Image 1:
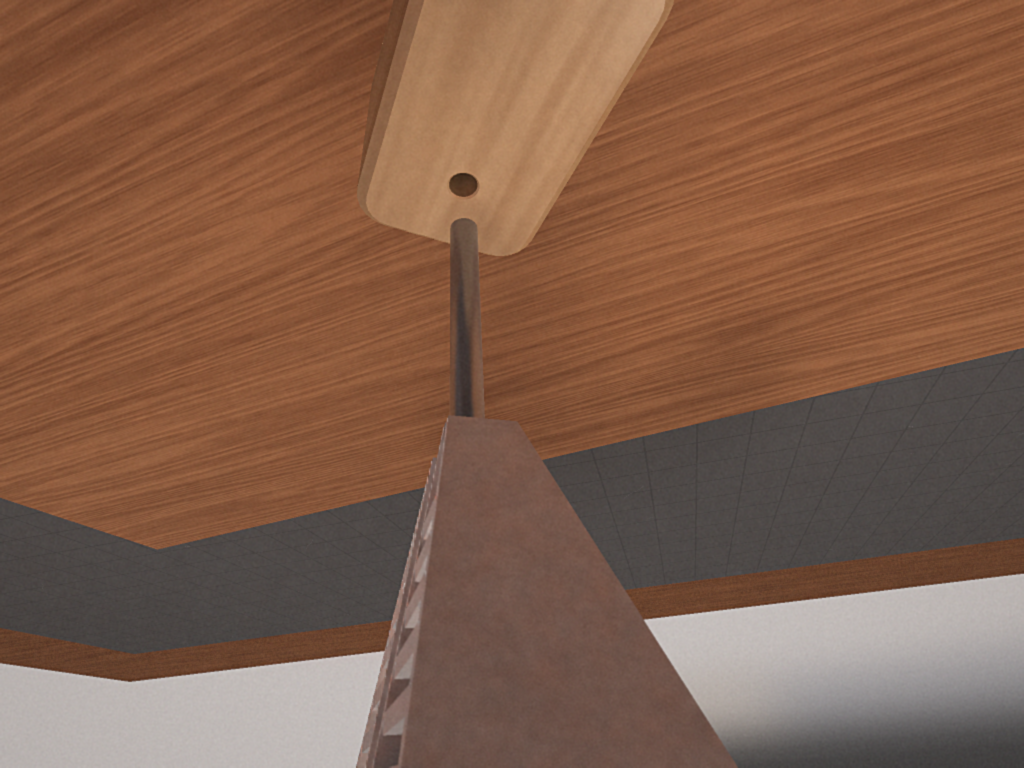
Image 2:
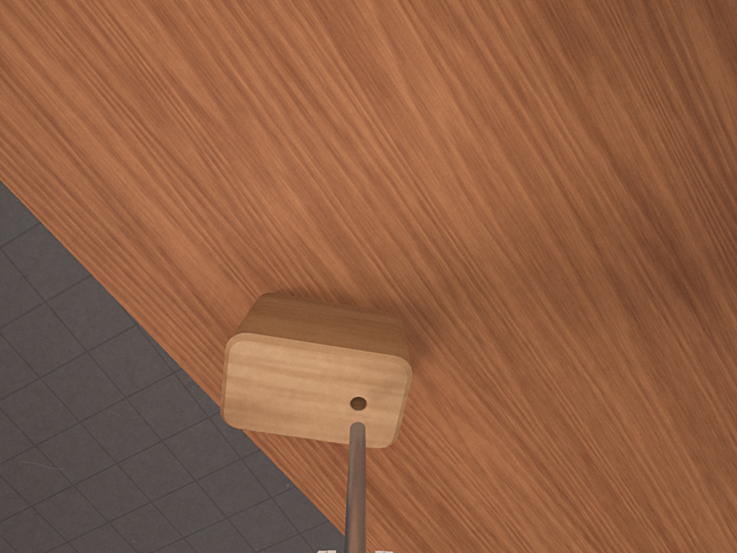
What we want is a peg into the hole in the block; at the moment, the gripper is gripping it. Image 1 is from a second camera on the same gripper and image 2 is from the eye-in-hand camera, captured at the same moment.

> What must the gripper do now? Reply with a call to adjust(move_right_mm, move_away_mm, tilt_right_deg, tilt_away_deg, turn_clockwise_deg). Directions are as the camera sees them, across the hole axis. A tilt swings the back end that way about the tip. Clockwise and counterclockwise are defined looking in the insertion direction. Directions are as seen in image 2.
adjust(0.1, -0.1, 0, 0, 0)
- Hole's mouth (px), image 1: (463,186)
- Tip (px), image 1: (463,227)
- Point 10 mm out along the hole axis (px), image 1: (464,223)
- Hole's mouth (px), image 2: (358,404)
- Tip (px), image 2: (357,428)
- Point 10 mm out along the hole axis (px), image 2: (358,425)
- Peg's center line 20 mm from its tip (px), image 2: (356,482)
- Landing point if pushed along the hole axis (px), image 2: (358,404)
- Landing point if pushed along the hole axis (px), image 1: (462,185)
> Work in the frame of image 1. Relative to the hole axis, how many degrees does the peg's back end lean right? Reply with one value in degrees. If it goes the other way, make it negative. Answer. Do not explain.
0
